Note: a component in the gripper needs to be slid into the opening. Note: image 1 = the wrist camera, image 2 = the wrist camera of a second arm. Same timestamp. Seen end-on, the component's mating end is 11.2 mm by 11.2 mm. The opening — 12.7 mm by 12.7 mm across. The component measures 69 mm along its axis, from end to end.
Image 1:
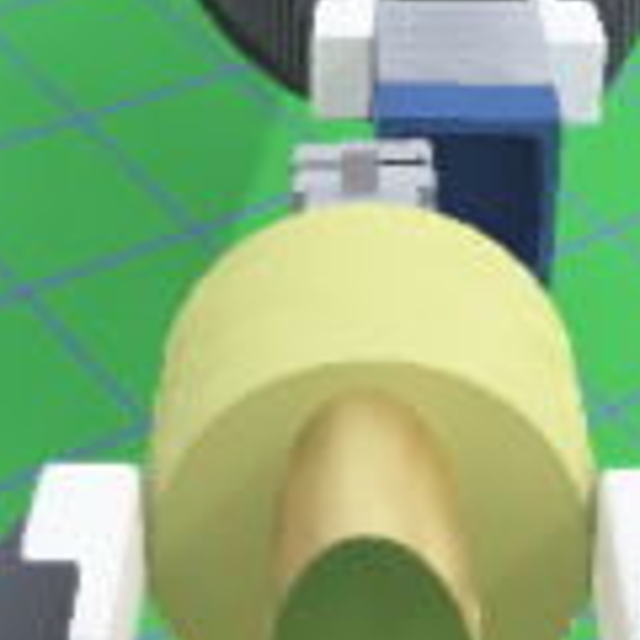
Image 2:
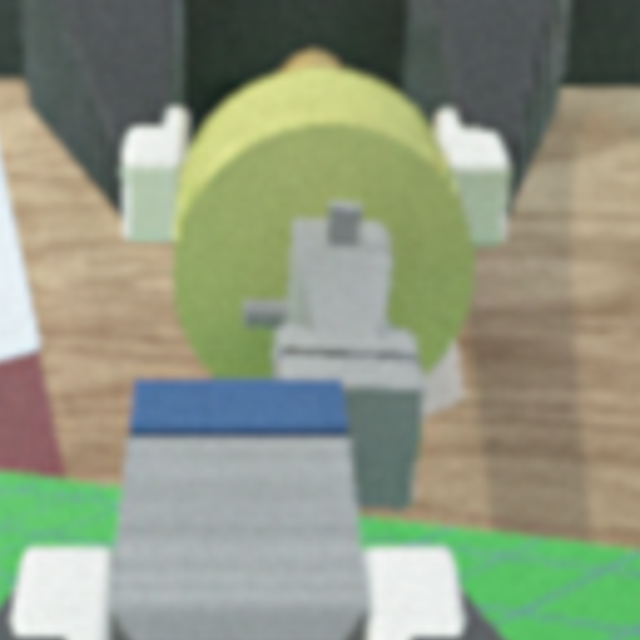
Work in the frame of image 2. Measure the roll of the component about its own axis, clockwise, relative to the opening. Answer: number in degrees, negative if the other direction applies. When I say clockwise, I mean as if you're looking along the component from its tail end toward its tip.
-3

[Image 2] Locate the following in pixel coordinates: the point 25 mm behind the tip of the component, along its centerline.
(329, 319)

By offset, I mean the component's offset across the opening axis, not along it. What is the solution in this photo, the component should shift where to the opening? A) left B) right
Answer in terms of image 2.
A

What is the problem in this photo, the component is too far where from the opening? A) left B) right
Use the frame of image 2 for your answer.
B

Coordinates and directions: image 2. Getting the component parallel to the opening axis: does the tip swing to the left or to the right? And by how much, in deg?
1° left

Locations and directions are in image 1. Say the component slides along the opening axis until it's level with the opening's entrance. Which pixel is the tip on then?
(364, 194)

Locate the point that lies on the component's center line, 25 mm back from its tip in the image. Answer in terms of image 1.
(367, 341)

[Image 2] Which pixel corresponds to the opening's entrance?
(238, 469)

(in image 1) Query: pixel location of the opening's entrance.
(465, 206)

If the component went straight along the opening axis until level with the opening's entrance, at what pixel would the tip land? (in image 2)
(349, 460)

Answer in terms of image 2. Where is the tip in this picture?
(348, 448)

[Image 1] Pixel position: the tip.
(364, 203)

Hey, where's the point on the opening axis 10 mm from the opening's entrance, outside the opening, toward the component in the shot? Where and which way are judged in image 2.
(238, 411)

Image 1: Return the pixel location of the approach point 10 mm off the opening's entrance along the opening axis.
(469, 256)

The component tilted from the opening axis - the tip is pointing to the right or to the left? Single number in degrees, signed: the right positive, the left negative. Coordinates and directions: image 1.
-1

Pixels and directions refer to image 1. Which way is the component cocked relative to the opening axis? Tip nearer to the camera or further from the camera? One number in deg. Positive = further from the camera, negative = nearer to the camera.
0

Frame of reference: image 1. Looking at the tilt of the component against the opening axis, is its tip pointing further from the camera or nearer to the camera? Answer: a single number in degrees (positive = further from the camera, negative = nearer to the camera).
0
